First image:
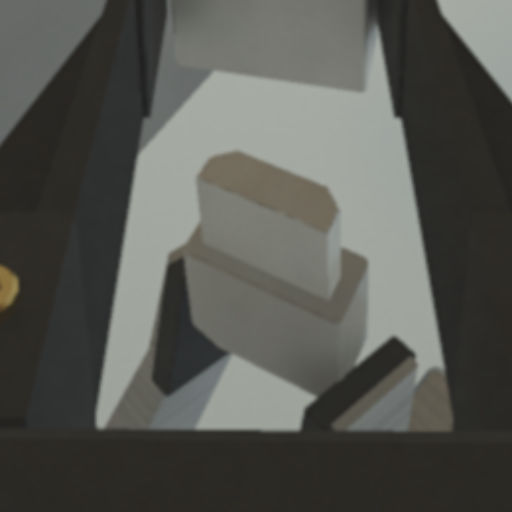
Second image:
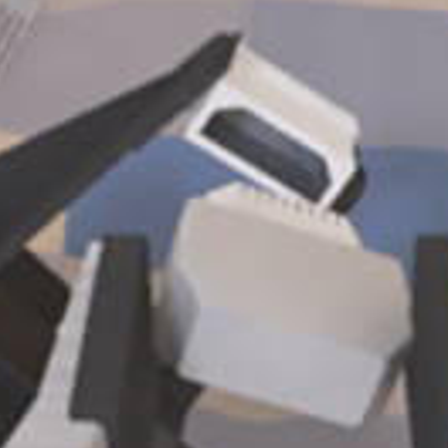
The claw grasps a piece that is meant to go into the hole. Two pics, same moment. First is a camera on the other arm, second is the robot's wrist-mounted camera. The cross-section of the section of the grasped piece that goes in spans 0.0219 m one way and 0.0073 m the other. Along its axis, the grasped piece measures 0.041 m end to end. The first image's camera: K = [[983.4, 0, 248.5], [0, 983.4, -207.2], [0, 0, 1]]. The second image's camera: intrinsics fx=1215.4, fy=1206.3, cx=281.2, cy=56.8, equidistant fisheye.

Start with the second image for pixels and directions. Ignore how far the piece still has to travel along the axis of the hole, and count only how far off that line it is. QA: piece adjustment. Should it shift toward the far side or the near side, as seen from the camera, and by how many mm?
Near side, 1 mm
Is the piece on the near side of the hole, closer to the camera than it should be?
No
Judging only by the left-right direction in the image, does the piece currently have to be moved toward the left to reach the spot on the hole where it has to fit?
Yes
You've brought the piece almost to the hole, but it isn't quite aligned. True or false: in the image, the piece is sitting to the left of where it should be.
False
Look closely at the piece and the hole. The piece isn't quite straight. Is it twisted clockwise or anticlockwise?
anticlockwise
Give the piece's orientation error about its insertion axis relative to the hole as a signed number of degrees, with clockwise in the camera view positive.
-14°
